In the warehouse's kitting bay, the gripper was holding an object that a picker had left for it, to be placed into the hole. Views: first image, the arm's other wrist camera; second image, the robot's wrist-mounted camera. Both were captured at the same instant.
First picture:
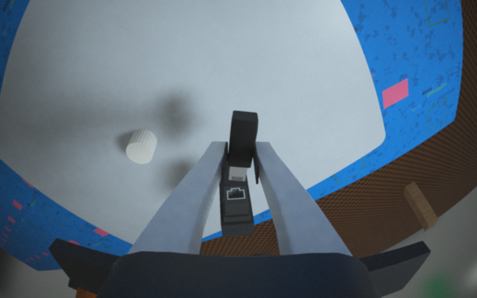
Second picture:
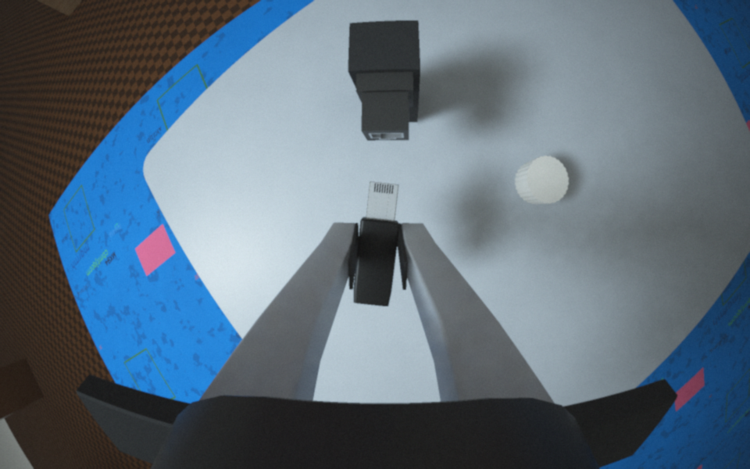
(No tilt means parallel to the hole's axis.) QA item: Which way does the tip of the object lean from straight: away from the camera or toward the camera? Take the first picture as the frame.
The tip leans 3° toward the camera.
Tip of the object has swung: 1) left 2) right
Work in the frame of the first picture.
1
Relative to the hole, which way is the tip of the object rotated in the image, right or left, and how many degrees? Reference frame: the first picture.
Left, 6 degrees
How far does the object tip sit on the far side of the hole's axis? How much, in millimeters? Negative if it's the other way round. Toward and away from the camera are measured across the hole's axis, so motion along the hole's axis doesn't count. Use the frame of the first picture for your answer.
0.3
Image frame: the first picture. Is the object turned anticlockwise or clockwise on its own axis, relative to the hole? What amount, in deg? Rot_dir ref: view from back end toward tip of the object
clockwise, 6°
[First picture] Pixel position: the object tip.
(236, 177)
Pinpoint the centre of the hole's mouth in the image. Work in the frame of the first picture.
(235, 194)
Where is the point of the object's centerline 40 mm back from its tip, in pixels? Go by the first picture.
(243, 130)
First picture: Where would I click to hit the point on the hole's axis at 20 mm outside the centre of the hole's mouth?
(235, 177)
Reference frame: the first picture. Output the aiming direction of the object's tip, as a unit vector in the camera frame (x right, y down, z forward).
[-0.10, 0.80, 0.59]
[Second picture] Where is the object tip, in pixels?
(384, 183)
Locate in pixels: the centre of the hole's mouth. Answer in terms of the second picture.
(386, 135)
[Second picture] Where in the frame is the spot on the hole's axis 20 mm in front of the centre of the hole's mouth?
(386, 183)
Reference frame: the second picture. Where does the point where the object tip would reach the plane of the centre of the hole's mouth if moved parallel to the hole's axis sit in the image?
(384, 135)
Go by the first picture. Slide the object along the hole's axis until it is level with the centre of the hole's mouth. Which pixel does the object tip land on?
(237, 194)
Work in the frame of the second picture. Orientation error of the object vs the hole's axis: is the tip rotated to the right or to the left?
right
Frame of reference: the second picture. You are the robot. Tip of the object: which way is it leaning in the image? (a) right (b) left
a
